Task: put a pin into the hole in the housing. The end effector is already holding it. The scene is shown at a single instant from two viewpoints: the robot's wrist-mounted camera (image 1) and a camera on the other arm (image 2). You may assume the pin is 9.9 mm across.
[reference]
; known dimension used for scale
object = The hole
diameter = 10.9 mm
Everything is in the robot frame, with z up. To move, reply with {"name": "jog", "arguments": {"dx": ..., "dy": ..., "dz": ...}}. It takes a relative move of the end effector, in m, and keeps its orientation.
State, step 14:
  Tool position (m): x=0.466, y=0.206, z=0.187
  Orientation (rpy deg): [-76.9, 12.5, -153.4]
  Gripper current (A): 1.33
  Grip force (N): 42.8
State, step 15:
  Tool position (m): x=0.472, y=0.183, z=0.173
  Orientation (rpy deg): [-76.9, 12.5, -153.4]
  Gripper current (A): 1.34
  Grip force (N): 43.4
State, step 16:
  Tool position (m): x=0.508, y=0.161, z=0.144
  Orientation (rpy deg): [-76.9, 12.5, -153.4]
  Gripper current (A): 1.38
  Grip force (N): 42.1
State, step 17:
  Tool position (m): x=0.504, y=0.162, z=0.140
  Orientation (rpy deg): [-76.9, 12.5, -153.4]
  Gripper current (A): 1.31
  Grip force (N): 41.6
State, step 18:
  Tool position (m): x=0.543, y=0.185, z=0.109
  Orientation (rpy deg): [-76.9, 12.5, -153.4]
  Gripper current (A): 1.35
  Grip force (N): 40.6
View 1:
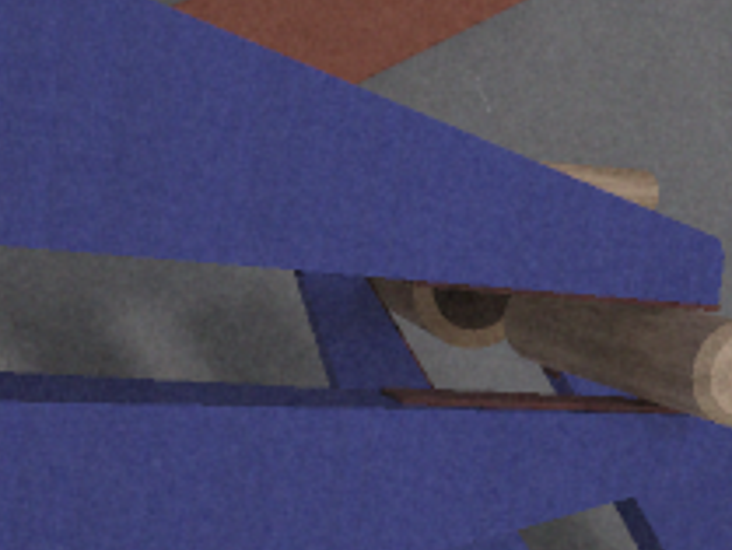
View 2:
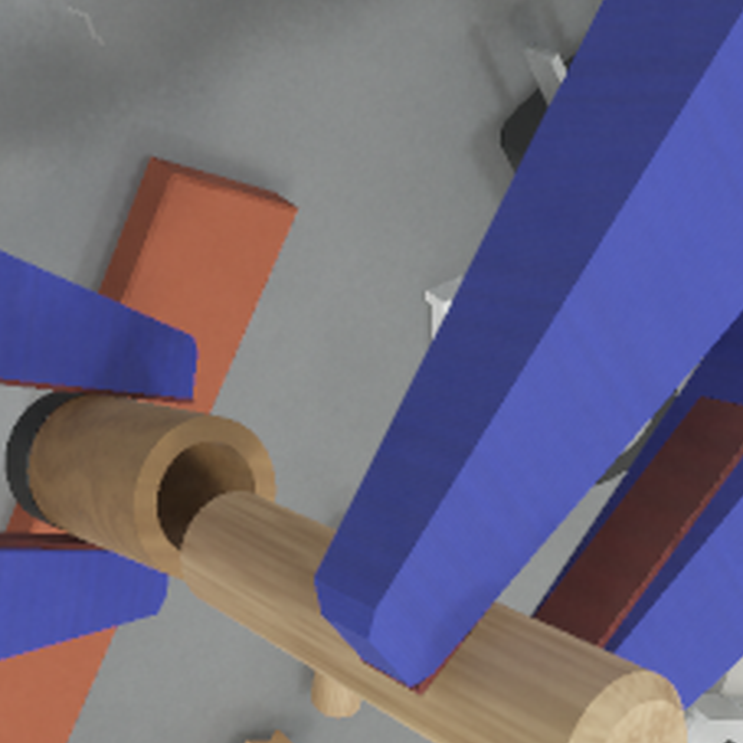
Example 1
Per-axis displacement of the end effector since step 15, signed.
x=0.071, y=0.002, z=-0.064

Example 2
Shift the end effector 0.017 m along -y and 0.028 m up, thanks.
{"name": "jog", "arguments": {"dx": 0.000, "dy": -0.017, "dz": 0.028}}

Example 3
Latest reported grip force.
40.6 N
